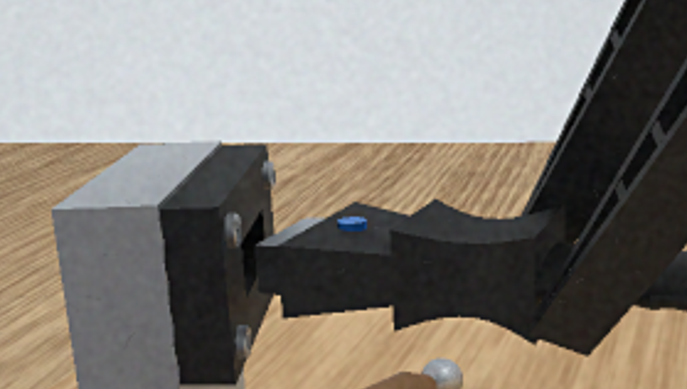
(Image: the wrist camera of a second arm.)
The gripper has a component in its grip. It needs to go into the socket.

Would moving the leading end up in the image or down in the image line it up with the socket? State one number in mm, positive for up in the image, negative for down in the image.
+0.6
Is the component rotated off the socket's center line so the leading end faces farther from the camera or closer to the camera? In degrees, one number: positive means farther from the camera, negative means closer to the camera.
+18
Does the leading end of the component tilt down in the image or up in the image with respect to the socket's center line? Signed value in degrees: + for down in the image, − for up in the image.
-5
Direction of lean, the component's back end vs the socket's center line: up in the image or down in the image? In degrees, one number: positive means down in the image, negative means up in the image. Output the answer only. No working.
+5
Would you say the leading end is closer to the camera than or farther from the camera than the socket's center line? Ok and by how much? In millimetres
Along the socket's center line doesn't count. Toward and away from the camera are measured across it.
Hard to tell from this view: somewhere between 2.0 mm closer and 9.0 mm farther. I'd look again from closer, or from another side.
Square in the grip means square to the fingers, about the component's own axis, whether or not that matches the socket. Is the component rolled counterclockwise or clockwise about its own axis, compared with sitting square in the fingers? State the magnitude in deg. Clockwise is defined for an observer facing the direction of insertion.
Clockwise, 18 degrees
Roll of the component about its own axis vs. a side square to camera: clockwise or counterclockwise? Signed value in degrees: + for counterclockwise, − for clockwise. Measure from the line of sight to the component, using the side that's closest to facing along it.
+17
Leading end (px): (281, 253)
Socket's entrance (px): (254, 251)
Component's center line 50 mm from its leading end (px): (542, 270)
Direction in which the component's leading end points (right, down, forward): [-0.90, -0.06, 0.44]
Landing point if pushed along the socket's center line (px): (258, 254)
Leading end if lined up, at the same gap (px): (277, 250)
